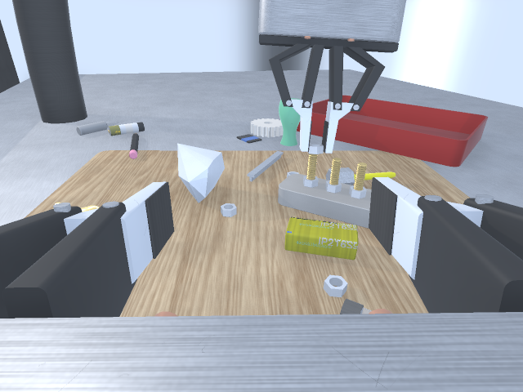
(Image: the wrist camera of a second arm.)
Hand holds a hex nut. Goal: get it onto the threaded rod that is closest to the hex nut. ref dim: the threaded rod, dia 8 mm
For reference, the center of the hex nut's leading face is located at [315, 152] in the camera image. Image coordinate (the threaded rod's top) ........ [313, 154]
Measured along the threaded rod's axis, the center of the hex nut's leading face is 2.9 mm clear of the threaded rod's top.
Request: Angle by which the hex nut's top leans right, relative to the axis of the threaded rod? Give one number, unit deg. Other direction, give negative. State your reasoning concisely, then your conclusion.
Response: Leading end at [315, 152]
10 mm back along its center line: [315, 141]
If it were straight, that would be at [316, 142]
The difference has a component of 0.6 px left
At about 1.14 px/mm, that's 0.6 / 1.14 = 0.5 mm
Its top leans asin(0.5 / 10) = 3° that way, so its leading end points right
Answer: -3
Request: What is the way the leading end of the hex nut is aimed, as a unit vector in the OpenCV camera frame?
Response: [0.01, 0.94, 0.34]
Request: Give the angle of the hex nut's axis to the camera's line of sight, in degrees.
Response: 79°
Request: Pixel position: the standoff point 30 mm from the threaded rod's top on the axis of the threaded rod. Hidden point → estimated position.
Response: [316, 121]
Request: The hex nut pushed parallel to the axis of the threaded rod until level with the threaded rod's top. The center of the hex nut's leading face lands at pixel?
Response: [315, 155]
